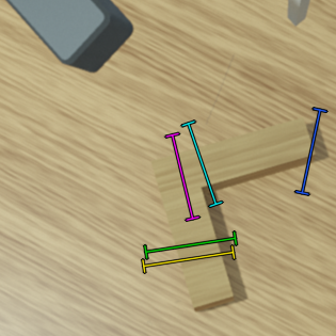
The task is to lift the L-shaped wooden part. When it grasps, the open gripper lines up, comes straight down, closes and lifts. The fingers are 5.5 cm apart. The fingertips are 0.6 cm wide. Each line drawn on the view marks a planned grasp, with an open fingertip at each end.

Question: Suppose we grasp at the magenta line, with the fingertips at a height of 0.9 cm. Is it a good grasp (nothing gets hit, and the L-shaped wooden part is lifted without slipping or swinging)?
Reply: No
